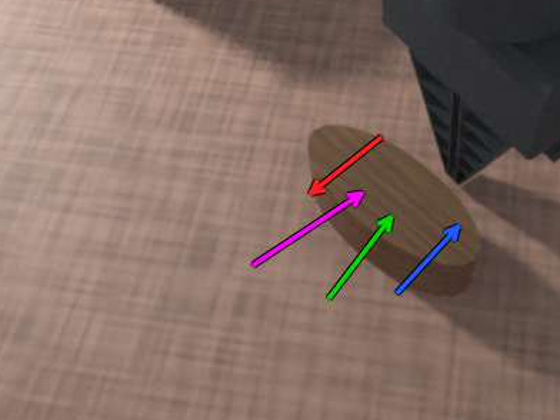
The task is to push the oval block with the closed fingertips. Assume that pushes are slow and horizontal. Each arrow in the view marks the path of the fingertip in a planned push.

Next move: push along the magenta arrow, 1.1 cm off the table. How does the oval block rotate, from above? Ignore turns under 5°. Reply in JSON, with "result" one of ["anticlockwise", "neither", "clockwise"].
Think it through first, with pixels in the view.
The push goes from [253, 264] to [361, 193].
In the view, it goes mostly right.
The center of mass is at [389, 209]. Projected to the push's height, it's at [389, 216].
The push's line passes above the center of mass.
Pushing right, above the center of mass, turns it clockwise.
Answer: {"result": "clockwise"}
